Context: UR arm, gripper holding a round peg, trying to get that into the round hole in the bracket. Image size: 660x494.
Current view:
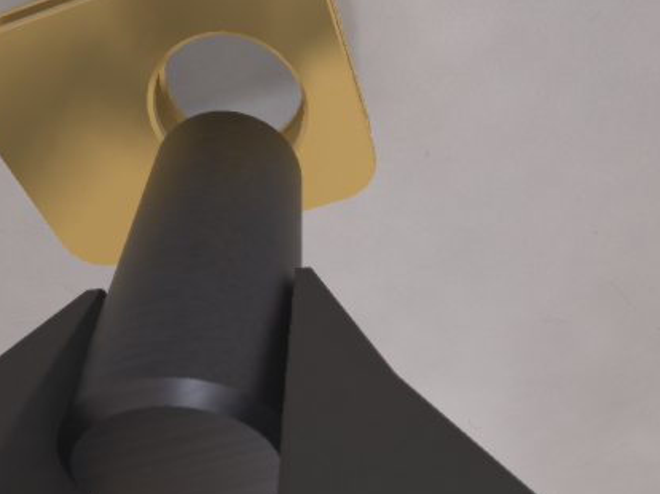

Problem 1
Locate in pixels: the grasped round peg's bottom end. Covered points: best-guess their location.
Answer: [230, 174]
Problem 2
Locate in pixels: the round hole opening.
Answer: [228, 112]
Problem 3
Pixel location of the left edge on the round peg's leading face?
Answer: [167, 160]
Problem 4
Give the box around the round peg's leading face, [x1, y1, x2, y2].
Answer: [167, 116, 291, 225]
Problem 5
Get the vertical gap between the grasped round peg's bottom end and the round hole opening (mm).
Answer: 11.0 mm
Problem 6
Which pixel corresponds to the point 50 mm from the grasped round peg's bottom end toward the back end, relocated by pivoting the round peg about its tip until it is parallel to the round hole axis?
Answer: [198, 363]
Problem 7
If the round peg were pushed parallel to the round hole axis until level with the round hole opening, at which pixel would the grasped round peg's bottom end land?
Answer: [234, 147]
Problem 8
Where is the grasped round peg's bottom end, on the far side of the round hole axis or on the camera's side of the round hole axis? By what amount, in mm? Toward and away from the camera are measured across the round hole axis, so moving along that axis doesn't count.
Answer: far side, 7.0 mm
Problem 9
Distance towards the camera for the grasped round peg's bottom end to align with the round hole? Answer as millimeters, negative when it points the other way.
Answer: 7.0
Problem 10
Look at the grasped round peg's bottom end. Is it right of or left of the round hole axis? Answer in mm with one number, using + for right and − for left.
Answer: 2.3
